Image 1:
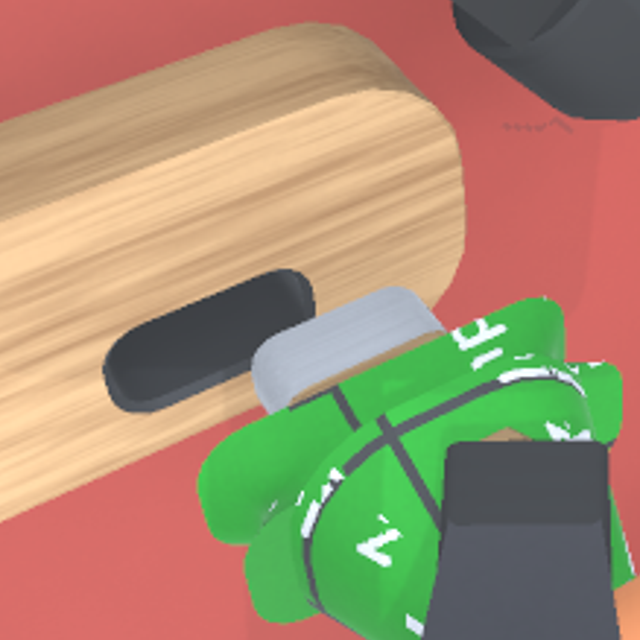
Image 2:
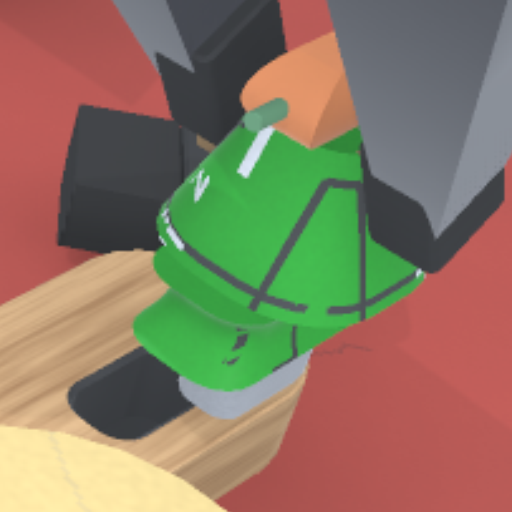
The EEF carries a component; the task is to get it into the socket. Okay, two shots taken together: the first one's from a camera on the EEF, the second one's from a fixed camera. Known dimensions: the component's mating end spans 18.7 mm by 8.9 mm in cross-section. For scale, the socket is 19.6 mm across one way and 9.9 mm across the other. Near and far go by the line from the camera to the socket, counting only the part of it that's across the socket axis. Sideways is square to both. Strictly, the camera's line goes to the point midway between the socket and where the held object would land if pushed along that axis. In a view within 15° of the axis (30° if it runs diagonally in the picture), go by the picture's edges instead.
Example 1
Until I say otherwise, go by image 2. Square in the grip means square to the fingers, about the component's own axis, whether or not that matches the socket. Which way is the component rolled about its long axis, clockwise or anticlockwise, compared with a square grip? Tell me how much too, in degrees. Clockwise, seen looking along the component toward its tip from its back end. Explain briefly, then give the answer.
Across its tip, its midline runs from (213, 360) to (267, 398)
Square in the fingers, that would run from (213, 360) to (267, 398)
So it's rolled about 0°
Answer: 0°
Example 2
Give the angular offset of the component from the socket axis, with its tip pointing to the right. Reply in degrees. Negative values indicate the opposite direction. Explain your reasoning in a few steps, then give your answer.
Tip at (239, 379)
30 mm back along its center line: (307, 194)
If it were straight, that would be at (307, 194)
The difference has a component of 0.0 px to the right
At about 9.03 px/mm, that's 0.0 / 9.03 = 0.0 mm
Its back end leans asin(0.0 / 30) = 0° that way
Answer: 0
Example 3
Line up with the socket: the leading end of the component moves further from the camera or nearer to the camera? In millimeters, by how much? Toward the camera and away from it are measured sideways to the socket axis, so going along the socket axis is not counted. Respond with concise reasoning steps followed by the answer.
Image 2: tip at (239, 379), socket at (142, 390)
Image 1: tip at (335, 340), socket at (213, 341)
Let g be the gap along the axis, d the offset away from image 2's camera, and s the offset to the right in image 2
s ≈ 10.8 mm
In image 2 it looks 5.3 mm out along the axis: 0.77 g + 0.64 d - 0.02 s = 5.3
In image 1 it looks 10.1 mm across the axis (right is positive): 0.97 d + 0.23 s = 10.1
Solving: g = 0.6 mm, d = 7.9 mm
Answer: 7.9 mm nearer
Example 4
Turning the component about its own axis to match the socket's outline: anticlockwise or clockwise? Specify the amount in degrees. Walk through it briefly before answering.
Across its tip, its midline runs from (213, 360) to (267, 398)
Matched to the socket, that would run from (213, 360) to (267, 398)
So it's rolled about 0°
Answer: 0°
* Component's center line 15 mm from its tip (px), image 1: (405, 435)
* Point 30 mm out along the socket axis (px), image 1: (356, 558)
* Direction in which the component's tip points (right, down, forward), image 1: [-0.54, -0.56, 0.63]
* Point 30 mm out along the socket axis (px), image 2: (201, 205)
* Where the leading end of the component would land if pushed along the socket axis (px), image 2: (238, 383)
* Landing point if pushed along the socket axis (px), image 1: (332, 337)
